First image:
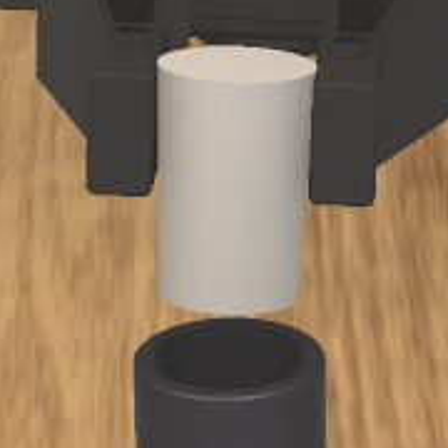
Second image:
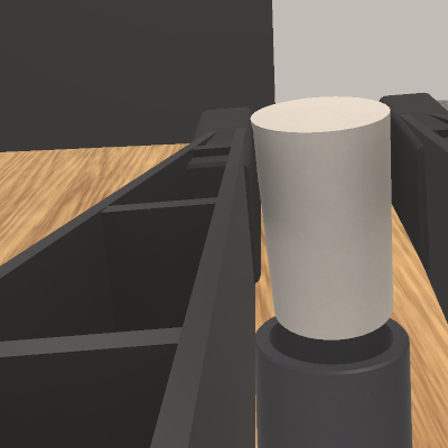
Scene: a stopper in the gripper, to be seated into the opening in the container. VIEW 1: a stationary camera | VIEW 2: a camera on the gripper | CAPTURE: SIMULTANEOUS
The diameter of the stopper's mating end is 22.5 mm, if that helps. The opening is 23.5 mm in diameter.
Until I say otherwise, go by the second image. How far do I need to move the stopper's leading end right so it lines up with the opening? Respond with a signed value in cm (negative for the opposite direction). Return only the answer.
-0.1
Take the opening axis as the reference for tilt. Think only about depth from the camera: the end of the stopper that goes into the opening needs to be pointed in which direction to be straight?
Toward the camera
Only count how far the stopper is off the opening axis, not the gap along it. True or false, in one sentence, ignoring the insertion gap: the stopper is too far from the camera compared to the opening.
False, it is not too far from the camera.
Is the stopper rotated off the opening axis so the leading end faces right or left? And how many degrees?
Right, 2 degrees
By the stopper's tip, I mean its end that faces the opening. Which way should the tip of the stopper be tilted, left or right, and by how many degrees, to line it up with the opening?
Left, 2 degrees
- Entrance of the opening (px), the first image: (229, 356)
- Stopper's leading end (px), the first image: (228, 294)
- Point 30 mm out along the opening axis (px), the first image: (224, 172)
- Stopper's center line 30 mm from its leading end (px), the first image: (235, 102)
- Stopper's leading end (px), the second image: (333, 305)
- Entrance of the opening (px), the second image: (330, 334)
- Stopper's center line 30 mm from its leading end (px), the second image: (322, 145)
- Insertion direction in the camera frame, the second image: [0.03, 1.00, 0.03]
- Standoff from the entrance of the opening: 0.8 cm
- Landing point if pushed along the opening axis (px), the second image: (334, 348)
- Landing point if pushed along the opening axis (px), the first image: (230, 340)
